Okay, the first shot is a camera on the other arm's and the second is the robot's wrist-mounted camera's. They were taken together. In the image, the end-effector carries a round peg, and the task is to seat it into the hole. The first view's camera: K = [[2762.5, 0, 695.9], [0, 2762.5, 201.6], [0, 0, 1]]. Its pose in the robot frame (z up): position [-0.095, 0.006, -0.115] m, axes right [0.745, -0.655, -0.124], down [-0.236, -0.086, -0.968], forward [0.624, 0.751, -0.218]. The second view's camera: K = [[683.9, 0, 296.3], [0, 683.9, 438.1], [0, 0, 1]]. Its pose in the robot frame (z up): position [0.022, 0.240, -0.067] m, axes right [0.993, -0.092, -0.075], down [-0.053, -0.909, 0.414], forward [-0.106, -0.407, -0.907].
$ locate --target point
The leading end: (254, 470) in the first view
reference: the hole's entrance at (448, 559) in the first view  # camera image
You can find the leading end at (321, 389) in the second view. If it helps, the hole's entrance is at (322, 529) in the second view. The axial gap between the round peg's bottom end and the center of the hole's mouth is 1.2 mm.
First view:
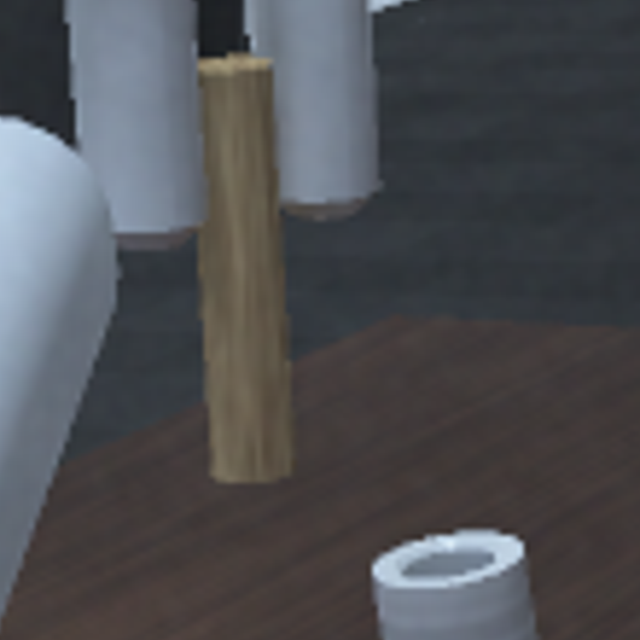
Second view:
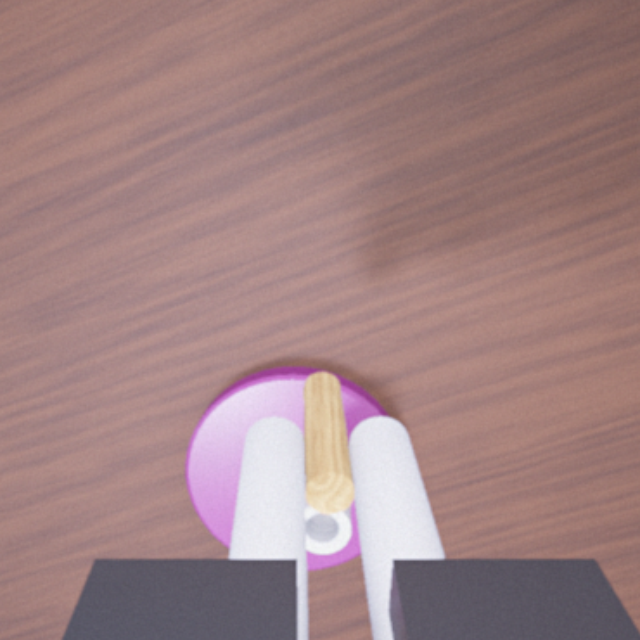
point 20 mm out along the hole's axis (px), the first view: (408, 298)
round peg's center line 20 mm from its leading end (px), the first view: (239, 233)
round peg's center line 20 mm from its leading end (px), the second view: (326, 444)
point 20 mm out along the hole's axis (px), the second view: (317, 592)
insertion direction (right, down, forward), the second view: [0.07, -0.41, 0.91]
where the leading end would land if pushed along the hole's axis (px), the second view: (322, 387)
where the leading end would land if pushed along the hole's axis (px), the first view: (256, 484)
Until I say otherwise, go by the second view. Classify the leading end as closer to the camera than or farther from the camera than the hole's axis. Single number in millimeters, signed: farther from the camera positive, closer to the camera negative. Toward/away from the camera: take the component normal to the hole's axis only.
-29.9
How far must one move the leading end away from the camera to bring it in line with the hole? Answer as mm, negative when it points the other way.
29.9
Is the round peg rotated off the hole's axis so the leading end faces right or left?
left
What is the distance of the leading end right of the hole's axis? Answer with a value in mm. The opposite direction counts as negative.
-2.5
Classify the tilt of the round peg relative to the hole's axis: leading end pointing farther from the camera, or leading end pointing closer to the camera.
closer
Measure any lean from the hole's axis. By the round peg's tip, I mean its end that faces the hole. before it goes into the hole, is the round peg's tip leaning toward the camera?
yes
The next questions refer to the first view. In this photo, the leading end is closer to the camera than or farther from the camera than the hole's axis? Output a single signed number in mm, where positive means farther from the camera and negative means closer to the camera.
26.7
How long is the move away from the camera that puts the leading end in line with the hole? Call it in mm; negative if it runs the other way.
-26.7
